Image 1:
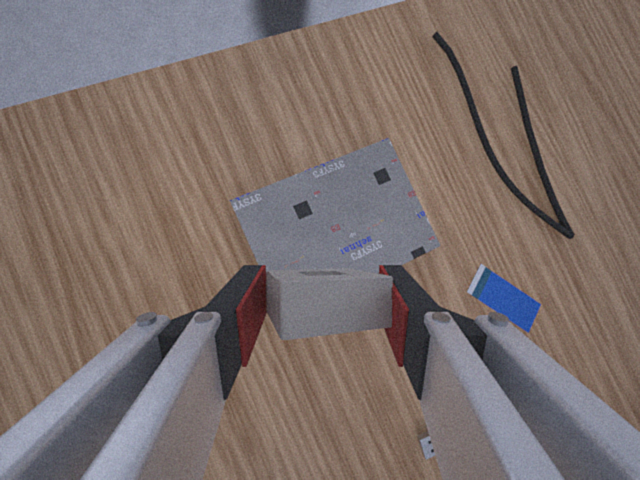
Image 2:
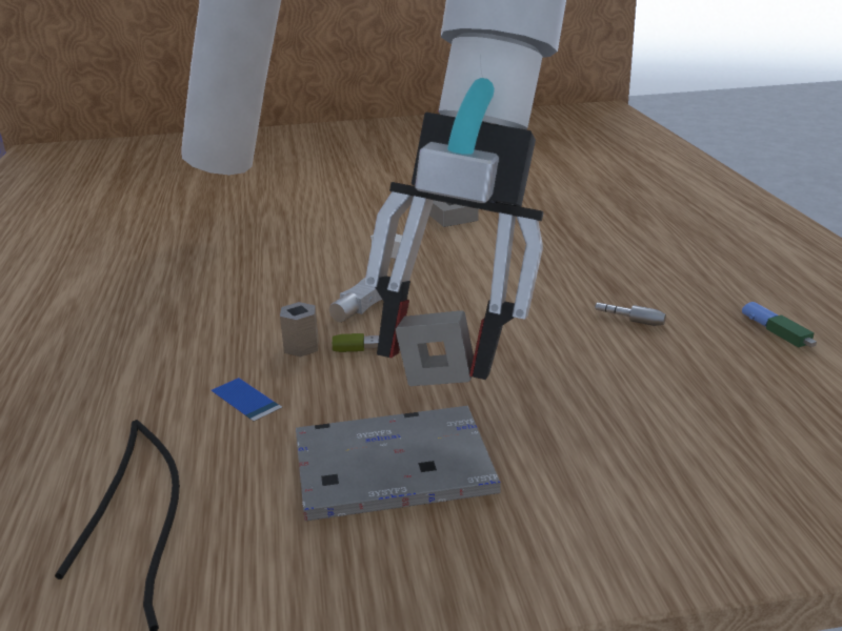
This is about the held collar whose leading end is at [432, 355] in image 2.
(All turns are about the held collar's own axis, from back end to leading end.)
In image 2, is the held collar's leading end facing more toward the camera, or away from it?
Toward
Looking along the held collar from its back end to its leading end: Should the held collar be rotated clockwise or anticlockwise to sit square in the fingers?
Anticlockwise
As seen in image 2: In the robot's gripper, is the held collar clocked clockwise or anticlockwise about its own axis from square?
Anticlockwise
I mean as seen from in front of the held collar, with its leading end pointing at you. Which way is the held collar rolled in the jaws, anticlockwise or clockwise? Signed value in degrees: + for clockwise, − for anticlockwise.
-19
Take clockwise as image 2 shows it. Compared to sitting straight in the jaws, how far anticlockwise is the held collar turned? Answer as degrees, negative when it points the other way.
19
